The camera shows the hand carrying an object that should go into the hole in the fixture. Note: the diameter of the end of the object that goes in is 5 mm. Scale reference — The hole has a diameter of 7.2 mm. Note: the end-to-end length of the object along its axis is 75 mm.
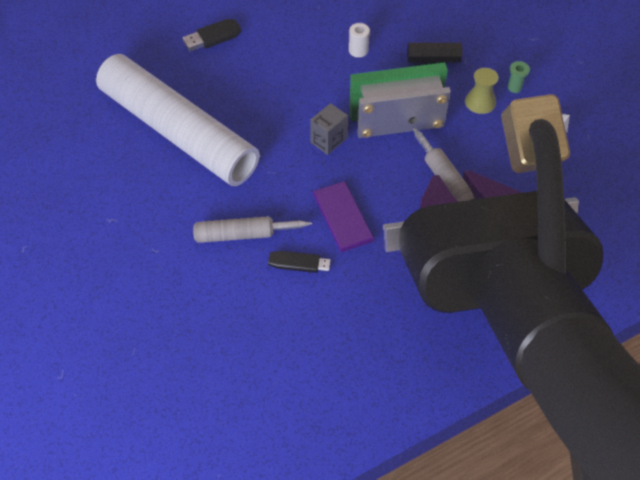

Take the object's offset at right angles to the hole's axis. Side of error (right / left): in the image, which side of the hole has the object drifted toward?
Left
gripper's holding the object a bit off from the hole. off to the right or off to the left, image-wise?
to the left
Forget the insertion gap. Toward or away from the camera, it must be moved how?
Toward the camera
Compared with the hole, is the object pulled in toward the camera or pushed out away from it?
Pushed out
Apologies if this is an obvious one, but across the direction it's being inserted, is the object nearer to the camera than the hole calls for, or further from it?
further
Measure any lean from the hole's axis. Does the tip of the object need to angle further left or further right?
Further right
